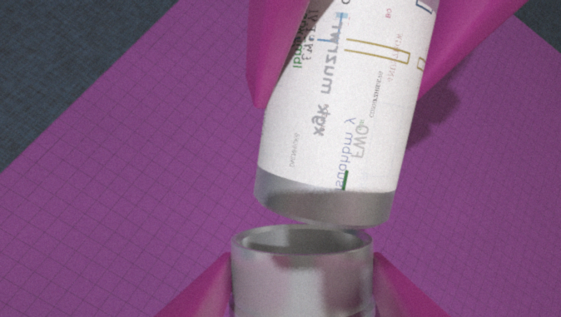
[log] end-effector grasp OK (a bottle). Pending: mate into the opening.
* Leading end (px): (320, 207)
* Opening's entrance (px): (302, 236)
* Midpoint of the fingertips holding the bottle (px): (327, 99)
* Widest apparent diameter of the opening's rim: 124 px
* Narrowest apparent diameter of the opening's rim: 28 px
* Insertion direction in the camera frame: [0.00, 0.99, 0.13]
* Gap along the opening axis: 16.0 mm
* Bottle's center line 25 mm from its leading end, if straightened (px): (320, 138)
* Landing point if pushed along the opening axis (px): (320, 249)
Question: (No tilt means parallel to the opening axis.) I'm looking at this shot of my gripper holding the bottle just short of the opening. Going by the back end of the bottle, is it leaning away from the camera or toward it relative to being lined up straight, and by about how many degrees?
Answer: Toward the camera, 7°
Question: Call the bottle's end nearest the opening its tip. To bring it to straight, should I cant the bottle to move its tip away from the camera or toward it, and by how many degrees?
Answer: Tip toward the camera, 7°
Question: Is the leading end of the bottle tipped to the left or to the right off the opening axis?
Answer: Left
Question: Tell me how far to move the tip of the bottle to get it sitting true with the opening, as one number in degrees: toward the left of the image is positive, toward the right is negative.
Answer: -10°
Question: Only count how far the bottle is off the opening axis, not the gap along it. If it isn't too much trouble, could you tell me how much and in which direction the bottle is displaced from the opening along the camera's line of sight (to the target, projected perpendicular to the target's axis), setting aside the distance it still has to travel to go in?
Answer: 21.7 mm toward the camera
